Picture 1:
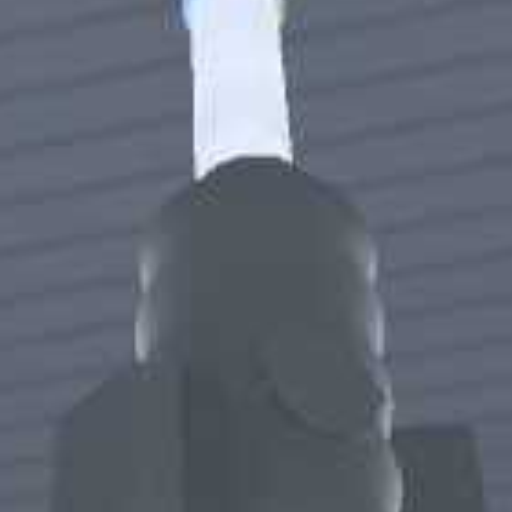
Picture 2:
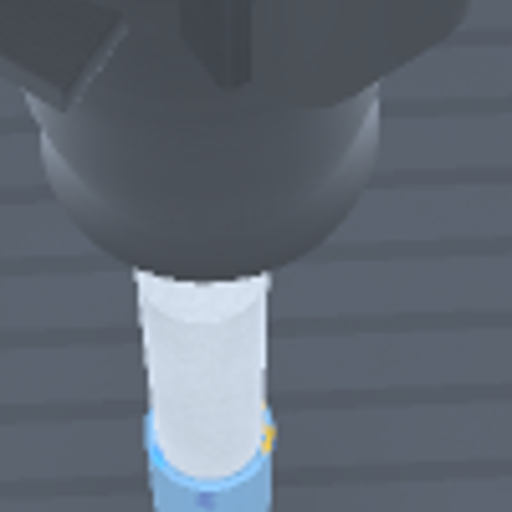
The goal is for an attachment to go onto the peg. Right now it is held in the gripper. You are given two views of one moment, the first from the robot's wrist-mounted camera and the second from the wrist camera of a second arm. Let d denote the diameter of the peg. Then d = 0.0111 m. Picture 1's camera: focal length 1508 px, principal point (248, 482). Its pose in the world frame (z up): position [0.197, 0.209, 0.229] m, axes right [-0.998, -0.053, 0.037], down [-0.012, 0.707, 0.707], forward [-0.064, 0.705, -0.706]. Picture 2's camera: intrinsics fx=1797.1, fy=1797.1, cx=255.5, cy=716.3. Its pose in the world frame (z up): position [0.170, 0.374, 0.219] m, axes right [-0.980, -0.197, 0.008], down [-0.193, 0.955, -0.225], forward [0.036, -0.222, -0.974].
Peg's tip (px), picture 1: (243, 167)

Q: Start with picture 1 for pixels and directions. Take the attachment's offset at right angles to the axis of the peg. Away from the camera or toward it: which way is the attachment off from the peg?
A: toward

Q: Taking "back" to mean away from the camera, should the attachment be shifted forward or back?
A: back
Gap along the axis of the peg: 10 mm
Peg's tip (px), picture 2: (201, 262)
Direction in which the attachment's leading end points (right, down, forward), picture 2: [0.02, 0.20, 0.98]
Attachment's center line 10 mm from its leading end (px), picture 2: (208, 120)
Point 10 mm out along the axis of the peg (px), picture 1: (246, 218)
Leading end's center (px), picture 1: (257, 211)
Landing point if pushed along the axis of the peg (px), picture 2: (216, 251)
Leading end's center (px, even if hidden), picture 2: (215, 187)

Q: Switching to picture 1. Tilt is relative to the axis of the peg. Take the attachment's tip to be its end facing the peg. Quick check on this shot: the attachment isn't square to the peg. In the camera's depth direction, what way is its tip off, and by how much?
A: Toward the camera, 1.6°

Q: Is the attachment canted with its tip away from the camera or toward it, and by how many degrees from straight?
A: Tip toward the camera, 1.6°
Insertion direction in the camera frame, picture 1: [-0.04, -0.71, 0.71]

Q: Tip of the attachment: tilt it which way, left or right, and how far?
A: 1.7° to the left

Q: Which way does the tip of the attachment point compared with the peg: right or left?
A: Right
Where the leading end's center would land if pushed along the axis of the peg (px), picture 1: (253, 158)
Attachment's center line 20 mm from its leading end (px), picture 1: (259, 332)
